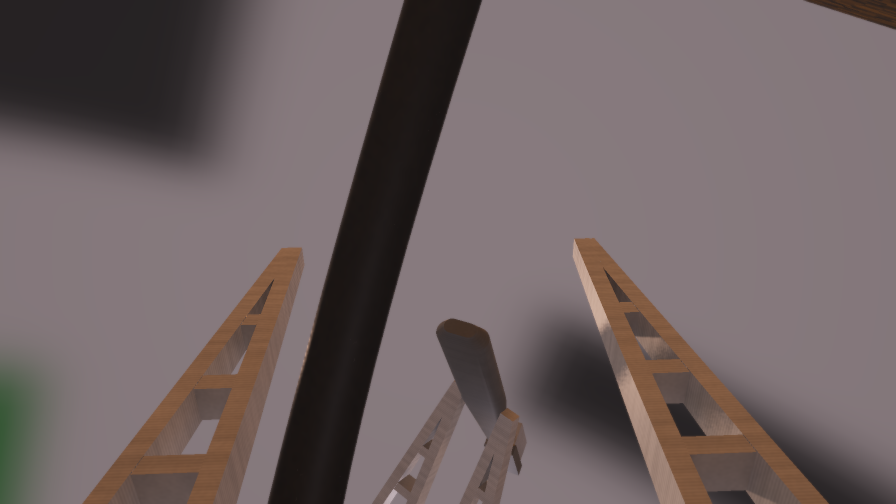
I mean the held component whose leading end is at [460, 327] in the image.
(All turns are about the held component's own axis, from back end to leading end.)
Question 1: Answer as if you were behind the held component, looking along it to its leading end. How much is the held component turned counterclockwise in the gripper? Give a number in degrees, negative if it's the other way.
-15.8

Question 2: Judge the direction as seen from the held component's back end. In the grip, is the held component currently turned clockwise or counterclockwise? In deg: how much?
Clockwise, 15.8°

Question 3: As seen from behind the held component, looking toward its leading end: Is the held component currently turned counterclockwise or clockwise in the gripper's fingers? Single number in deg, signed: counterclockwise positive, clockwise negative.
-15.8
